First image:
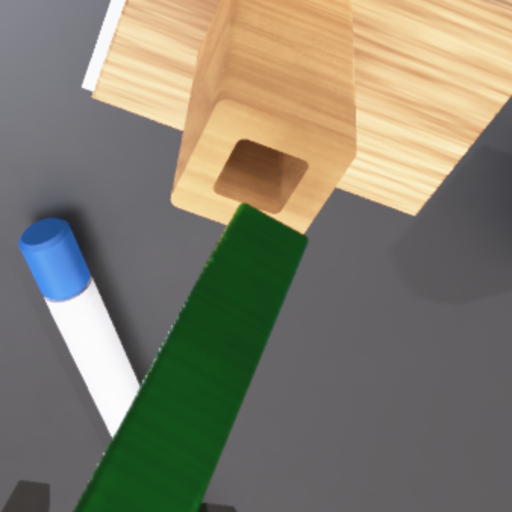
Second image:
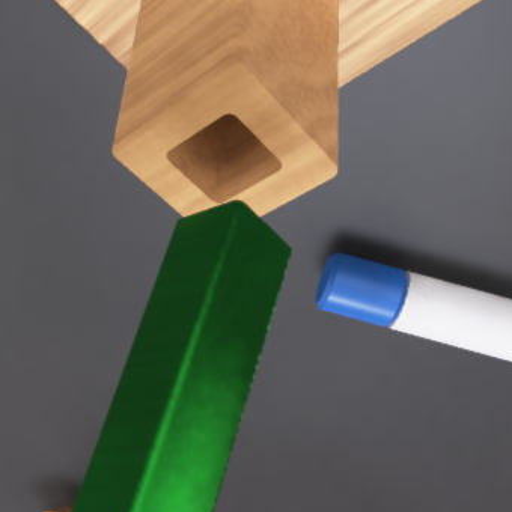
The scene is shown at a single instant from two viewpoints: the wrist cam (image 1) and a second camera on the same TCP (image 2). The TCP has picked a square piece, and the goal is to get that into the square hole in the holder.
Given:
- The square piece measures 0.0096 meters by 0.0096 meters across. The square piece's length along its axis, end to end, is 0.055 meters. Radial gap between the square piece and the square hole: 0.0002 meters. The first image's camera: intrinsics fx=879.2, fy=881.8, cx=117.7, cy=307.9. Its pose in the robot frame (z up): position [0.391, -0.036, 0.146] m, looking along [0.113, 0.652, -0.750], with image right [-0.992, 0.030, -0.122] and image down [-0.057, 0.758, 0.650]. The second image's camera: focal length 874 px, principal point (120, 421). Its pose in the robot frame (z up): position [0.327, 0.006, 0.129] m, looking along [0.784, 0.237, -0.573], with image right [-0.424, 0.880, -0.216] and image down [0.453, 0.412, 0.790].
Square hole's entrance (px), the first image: (259, 177)
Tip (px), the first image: (259, 246)
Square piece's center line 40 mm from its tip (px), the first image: (143, 489)
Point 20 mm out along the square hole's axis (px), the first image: (250, 286)
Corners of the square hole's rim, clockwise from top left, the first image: (239, 136), (311, 162), (278, 216), (210, 191)
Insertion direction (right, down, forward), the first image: [0.16, -0.73, 0.66]
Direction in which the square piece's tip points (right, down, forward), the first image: [0.38, -0.62, 0.69]
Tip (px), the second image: (234, 236)
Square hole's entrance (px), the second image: (223, 161)
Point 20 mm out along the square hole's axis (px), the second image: (210, 297)
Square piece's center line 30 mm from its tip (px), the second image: (149, 490)
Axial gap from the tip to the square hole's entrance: 11 mm
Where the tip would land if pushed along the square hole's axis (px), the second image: (240, 163)
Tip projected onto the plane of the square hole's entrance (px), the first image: (264, 188)
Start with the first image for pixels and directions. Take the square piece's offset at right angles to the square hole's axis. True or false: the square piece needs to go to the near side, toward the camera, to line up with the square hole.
True
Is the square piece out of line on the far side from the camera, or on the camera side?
On the far side from the camera, 2 mm.
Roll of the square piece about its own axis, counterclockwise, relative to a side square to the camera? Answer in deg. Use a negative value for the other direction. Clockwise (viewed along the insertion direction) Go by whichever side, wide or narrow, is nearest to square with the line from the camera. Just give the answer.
-5.2
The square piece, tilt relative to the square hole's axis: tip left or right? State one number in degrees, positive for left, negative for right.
-12.9
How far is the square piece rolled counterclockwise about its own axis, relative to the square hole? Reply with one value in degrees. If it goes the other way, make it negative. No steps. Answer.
0.0
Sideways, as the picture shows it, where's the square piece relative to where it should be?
Too far right
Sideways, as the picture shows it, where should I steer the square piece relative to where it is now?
Further left
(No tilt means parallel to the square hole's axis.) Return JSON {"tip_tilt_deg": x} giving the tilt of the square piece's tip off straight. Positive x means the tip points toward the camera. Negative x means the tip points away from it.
{"tip_tilt_deg": -6.3}
